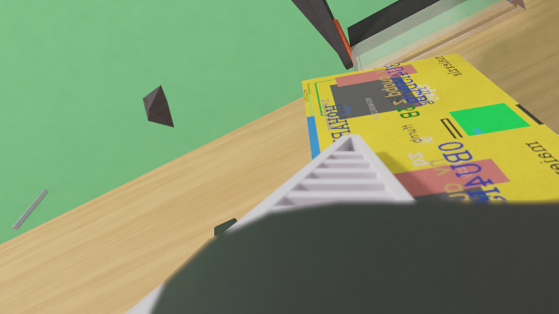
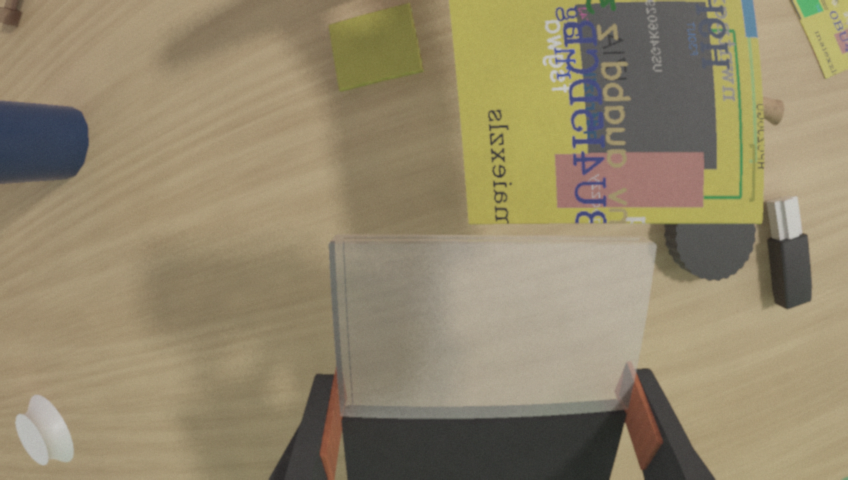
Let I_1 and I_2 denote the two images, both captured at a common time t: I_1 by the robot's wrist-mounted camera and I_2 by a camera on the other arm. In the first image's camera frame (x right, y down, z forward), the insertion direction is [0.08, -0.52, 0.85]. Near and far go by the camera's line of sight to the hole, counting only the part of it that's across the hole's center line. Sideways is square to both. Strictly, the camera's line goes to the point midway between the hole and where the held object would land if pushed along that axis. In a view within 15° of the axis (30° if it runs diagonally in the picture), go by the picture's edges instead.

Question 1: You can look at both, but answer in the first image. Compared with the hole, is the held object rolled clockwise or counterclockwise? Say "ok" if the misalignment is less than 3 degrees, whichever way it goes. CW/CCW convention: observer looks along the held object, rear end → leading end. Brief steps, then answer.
Across its leading end, its midline runs from (305, 81) to (452, 55)
Matched to the hole, that would run from (313, 103) to (447, 30)
So it's rolled about 20° clockwise
Final answer: clockwise
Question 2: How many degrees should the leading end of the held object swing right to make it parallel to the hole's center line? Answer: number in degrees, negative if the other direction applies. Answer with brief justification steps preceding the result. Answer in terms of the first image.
Leading end at (378, 68)
50 mm back along its center line: (415, 129)
If it were straight, that would be at (398, 136)
The difference has a component of 18.9 px right
At about 4.07 px/mm, that's 18.9 / 4.07 = 4.6 mm
Its rear end leans asin(4.6 / 50) = 5° that way, so its leading end points left
Final answer: +5
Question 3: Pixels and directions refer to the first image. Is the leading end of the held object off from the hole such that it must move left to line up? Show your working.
Leading end at (378, 68), hole at (436, 45)
Gap along the axis ≈ 3.7 mm
Pushed straight in, it lands at (377, 64)
Its miss has a component of 61.8 px left
Scale that way ≈ 3.02 px/mm
Offset = 61.8 / 3.02 = 20.5 mm
Final answer: no
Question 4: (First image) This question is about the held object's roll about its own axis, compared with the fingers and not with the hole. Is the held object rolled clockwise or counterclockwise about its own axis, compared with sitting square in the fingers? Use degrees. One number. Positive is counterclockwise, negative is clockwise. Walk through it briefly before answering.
Across its leading end, its midline runs from (305, 81) to (452, 55)
Square in the fingers, that would run from (304, 68) to (451, 68)
So it's rolled about 11° counterclockwise
Final answer: +11
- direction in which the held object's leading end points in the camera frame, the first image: [0.00, -0.48, 0.88]
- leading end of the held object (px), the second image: (617, 223)
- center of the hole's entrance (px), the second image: (499, 238)
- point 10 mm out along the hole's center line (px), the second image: (500, 181)
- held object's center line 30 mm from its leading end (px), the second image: (608, 48)
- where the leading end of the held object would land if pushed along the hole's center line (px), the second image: (615, 243)
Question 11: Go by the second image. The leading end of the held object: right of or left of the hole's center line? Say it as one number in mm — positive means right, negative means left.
+20.7
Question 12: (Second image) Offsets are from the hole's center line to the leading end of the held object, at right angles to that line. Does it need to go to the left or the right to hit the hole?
left
